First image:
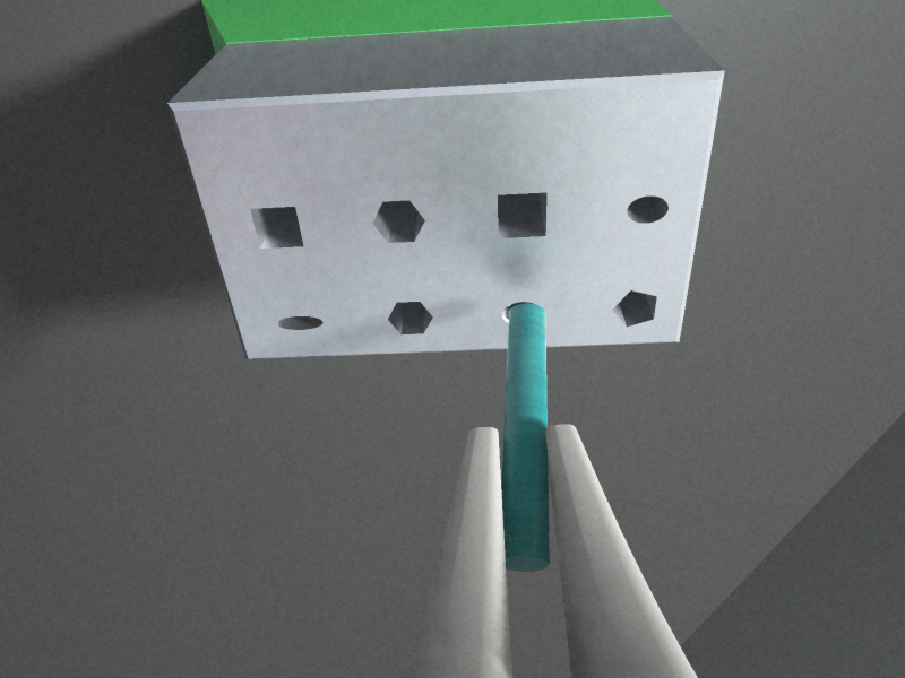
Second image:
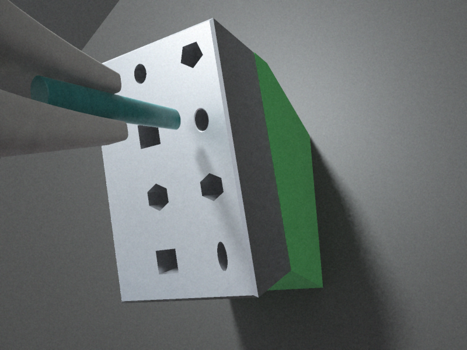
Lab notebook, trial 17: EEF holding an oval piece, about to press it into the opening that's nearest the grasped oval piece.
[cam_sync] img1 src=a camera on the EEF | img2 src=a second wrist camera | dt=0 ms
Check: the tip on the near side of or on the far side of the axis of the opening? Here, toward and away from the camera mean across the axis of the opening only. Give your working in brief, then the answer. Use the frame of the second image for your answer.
The second image: tip at x=174, y=119, opening at x=201, y=119
The first image: tip at x=527, y=311, opening at x=522, y=313
Let g be the gap along the axis, d the offset away from the second image's camera, and s the offset downward in the second image
s ≈ 2.8 mm
In the second image it looks 10.9 mm out along the axis: 0.52 g + 0.86 d - 0.01 s = 10.9
In the first image it looks -0.3 mm out along the axis: 0.58 g - 0.69 d - 0.44 s = -0.3
Solving: g = 9.7 mm, d = 6.8 mm
So: Far side
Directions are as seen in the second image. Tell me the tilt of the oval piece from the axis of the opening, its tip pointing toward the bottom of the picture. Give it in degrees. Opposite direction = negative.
-2
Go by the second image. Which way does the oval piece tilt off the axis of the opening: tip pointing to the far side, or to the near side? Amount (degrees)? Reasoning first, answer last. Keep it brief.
Tip at x=174, y=119
50 mm back along its center line: x=94, y=104
If it were straight, that would be at x=80, y=94
The difference has a component of 14.0 px to the near side
At about 2.45 px/mm, that's 14.0 / 2.45 = 5.7 mm
Its tail end leans asin(5.7 / 50) = 7° that way, so its tip points to the far side
So: Far side, 7°
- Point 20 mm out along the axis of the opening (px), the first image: x=527, y=360
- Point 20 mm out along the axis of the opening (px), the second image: x=175, y=112
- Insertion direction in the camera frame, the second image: [0.42, 0.01, 0.91]
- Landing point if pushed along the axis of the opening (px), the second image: x=186, y=122
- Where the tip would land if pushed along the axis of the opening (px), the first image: x=524, y=290
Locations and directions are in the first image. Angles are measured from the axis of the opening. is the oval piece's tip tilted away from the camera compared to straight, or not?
no
